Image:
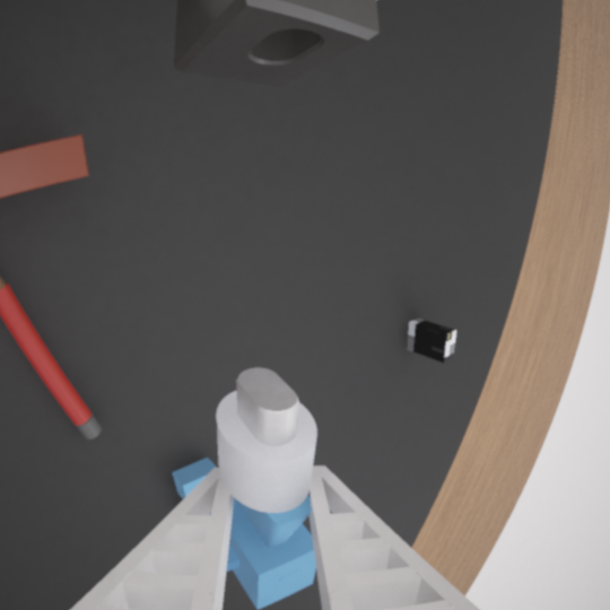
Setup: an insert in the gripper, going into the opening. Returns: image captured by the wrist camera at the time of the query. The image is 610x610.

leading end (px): (266, 388)
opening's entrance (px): (284, 48)
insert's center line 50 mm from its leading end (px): (261, 536)
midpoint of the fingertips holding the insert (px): (269, 477)
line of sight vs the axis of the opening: 64.8 degrees
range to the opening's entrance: 9.2 cm
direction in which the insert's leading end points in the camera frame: [0.03, -0.91, -0.42]
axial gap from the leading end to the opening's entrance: 66.8 mm
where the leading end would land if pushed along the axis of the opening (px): (263, 43)
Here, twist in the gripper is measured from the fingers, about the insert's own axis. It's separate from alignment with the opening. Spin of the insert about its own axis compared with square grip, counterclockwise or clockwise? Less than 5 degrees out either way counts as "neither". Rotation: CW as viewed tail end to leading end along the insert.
clockwise
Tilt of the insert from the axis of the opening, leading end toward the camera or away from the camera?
toward
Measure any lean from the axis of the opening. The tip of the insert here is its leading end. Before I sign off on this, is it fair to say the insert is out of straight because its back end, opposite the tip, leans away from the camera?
Yes
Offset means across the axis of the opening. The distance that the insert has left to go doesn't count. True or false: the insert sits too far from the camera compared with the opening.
False
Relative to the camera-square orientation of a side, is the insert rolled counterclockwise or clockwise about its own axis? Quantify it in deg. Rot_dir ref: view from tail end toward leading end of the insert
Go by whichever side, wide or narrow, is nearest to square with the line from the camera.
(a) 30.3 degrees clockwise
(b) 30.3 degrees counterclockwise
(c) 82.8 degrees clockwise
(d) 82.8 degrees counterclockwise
a
